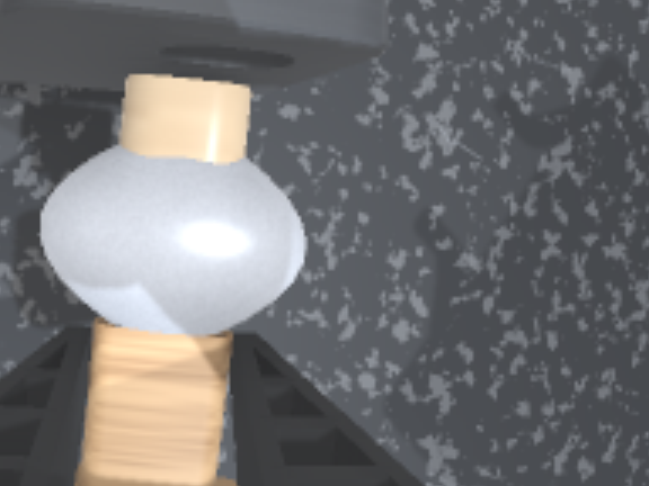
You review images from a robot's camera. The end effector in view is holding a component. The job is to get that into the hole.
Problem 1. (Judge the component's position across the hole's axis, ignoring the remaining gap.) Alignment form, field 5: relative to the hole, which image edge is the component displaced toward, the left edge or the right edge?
Left edge
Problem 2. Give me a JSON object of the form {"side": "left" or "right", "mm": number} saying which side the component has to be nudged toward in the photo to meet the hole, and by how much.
{"side": "right", "mm": 5.2}
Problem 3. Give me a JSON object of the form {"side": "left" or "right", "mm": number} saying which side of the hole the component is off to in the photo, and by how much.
{"side": "left", "mm": 5.2}
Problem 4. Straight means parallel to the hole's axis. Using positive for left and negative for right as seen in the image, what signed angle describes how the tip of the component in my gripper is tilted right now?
-3.6°
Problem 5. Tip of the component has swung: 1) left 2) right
2
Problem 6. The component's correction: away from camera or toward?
Toward the camera.
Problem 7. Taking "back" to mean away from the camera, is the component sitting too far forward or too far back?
too far back
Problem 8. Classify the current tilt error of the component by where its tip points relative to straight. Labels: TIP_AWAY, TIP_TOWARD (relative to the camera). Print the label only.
TIP_TOWARD
